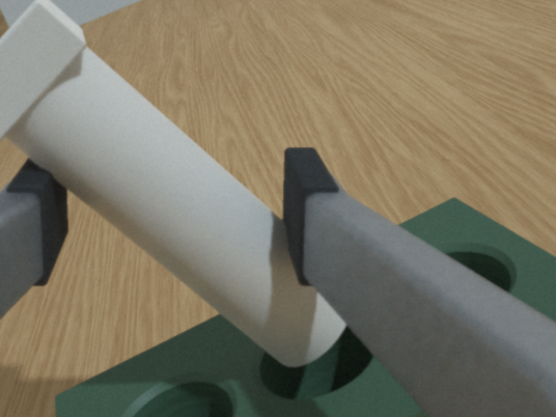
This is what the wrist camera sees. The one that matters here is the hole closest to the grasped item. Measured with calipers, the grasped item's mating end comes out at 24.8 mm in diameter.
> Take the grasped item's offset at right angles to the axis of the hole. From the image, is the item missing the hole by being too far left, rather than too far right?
No

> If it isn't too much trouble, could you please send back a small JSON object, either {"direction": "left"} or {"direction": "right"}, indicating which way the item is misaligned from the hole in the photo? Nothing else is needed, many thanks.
{"direction": "right"}

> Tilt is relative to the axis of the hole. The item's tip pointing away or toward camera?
away

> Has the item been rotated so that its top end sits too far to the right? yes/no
no

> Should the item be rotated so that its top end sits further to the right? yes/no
yes

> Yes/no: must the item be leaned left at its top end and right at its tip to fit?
no

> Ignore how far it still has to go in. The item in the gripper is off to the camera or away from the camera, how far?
Away from the camera, 1.0 mm.

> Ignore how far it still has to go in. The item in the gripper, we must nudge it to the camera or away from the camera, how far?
To the camera, 1.0 mm.
